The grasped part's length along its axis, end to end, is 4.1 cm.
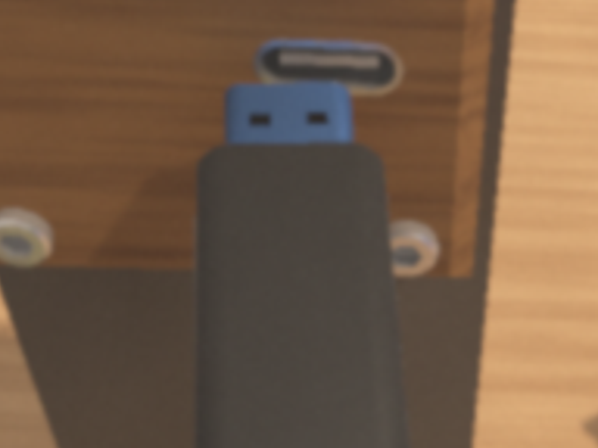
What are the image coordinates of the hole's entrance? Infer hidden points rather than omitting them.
(328, 67)

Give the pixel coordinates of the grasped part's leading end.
(287, 93)

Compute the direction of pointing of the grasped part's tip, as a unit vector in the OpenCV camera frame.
[-0.12, -0.87, 0.48]

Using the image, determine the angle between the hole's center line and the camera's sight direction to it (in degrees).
36

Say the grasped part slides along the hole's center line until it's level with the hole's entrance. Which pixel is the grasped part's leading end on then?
(289, 78)

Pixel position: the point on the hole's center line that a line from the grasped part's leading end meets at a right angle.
(327, 82)

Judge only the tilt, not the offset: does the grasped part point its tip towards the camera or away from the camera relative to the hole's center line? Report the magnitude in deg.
9° towards

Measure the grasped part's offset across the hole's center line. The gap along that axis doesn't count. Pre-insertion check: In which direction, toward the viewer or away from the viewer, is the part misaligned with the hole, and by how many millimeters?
Away from the viewer, 1.4 mm

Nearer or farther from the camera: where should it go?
nearer

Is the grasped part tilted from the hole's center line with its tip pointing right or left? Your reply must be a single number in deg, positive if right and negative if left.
-7

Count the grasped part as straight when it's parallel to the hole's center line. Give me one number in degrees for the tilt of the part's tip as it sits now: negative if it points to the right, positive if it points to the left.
+7°
